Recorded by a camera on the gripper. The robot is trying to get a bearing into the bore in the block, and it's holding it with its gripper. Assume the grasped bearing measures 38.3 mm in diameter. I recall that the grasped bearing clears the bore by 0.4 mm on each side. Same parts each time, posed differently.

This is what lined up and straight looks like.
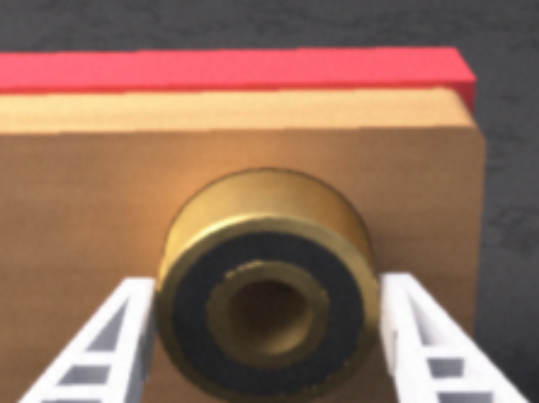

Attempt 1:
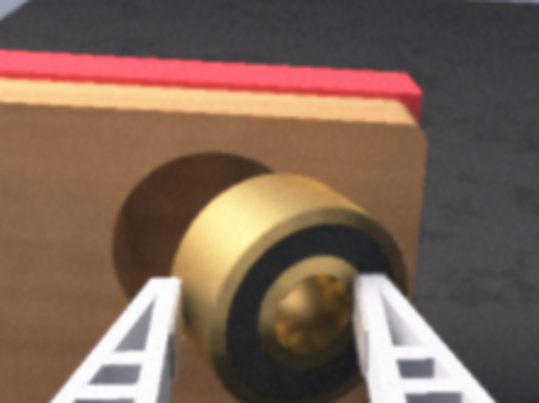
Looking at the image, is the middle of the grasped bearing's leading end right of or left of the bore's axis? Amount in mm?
right, 10.4 mm

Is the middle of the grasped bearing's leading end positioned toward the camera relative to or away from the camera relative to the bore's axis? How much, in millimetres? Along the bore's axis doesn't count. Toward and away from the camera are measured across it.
away, 0.8 mm

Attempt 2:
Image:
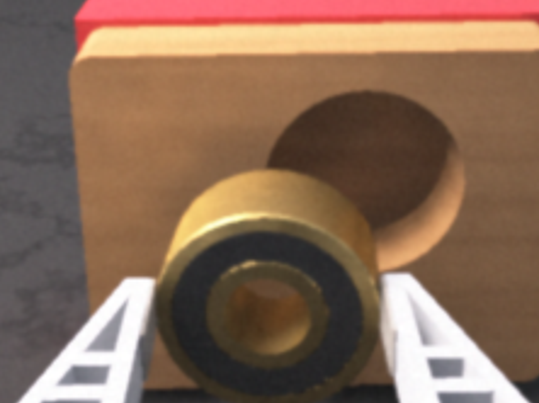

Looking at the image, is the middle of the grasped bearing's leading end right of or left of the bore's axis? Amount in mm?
left, 18.8 mm

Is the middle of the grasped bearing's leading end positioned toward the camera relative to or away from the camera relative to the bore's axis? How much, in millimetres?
away, 7.7 mm

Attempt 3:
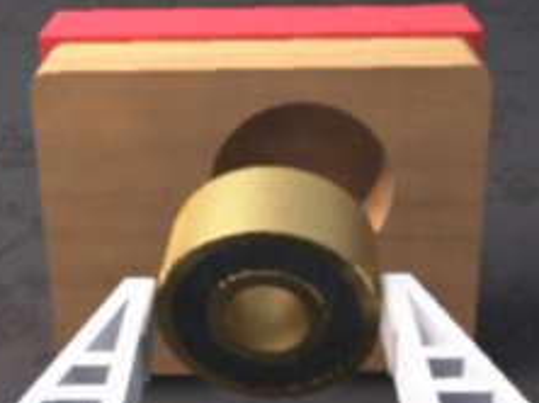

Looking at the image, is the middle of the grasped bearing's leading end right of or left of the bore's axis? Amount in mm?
left, 6.1 mm

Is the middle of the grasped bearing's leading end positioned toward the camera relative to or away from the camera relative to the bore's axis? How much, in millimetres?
toward, 0.6 mm

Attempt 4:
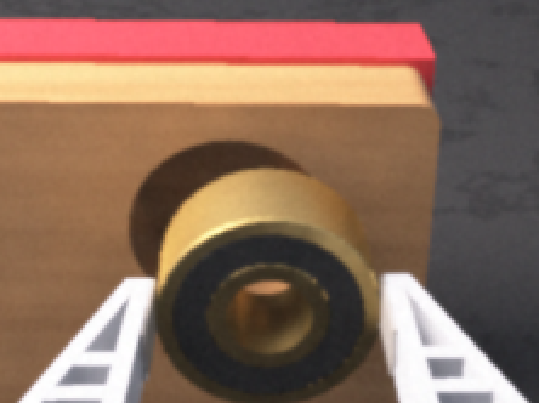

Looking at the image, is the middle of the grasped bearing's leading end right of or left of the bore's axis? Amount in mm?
right, 7.0 mm

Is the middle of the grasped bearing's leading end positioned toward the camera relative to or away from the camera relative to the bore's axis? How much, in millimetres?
away, 0.5 mm

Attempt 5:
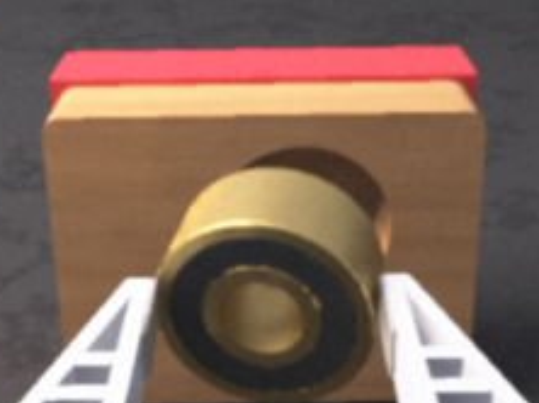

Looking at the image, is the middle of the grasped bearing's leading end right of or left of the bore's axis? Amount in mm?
left, 4.8 mm

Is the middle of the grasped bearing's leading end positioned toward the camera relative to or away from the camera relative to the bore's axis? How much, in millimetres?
toward, 11.3 mm
